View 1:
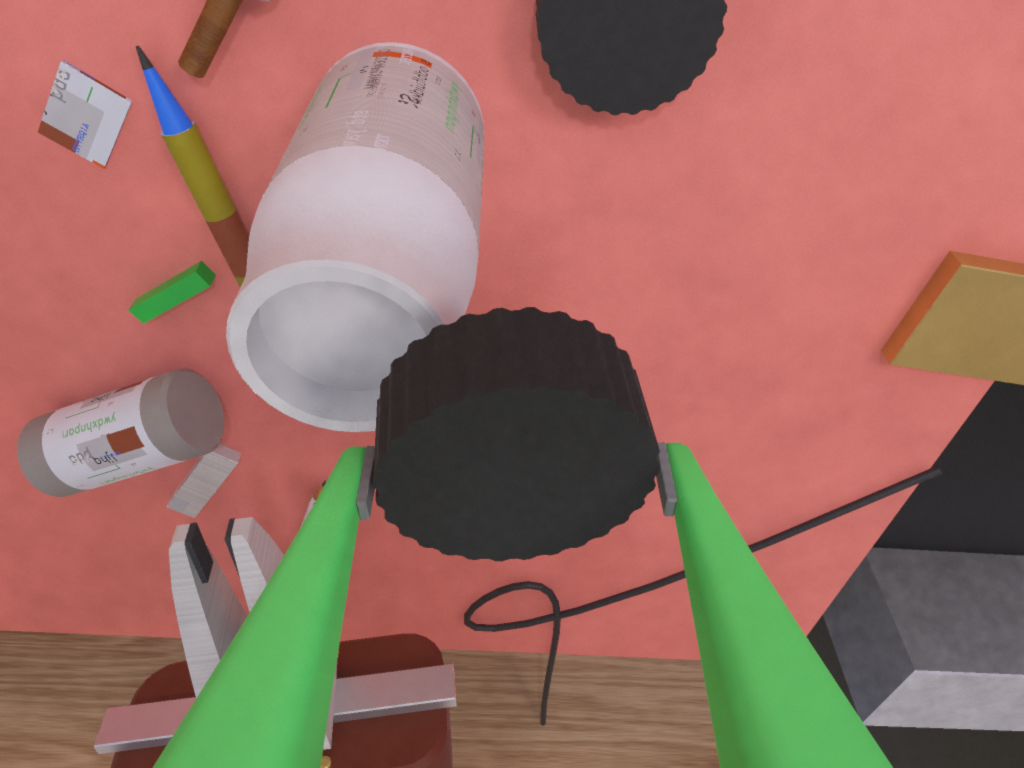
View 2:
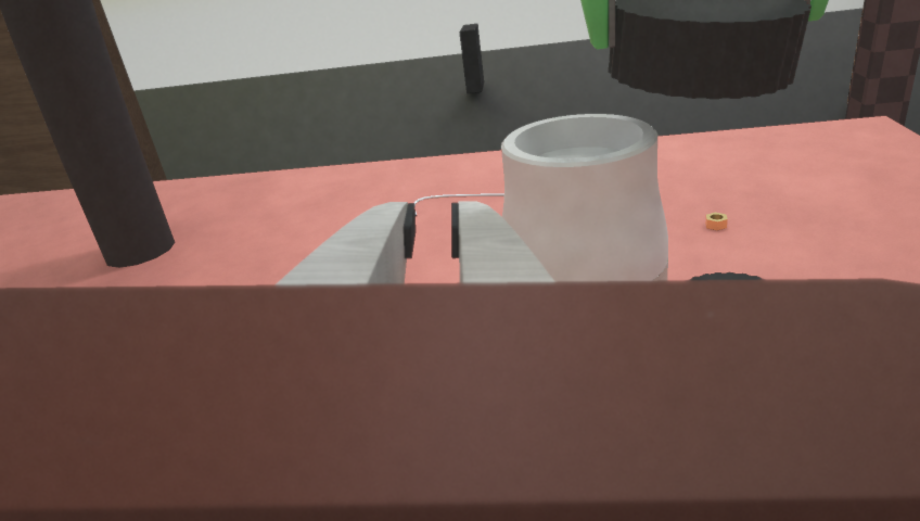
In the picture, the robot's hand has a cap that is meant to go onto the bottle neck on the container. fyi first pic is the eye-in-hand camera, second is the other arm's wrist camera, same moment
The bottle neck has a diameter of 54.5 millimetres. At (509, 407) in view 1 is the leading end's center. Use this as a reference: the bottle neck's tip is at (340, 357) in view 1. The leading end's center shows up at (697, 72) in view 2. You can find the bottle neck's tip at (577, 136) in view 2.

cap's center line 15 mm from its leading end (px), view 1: (515, 459)
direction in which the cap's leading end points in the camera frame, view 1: [-0.09, -0.71, 0.69]
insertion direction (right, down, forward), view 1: [-0.01, -0.68, 0.74]
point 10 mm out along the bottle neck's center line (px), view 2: (576, 108)
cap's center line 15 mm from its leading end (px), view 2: (704, 25)
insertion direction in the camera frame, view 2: [0.13, 0.87, 0.47]
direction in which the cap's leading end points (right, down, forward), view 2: [0.04, 0.85, 0.53]
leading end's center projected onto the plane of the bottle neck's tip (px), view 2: (694, 122)
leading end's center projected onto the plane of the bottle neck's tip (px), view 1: (509, 358)
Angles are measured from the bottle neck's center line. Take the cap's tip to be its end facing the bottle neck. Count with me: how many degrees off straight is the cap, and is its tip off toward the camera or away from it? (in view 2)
2 degrees, away from the camera.
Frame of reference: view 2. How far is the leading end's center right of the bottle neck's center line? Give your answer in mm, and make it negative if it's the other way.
40
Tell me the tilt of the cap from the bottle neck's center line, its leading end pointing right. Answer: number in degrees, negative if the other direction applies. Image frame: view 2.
-6
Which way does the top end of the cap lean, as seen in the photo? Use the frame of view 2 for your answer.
Right
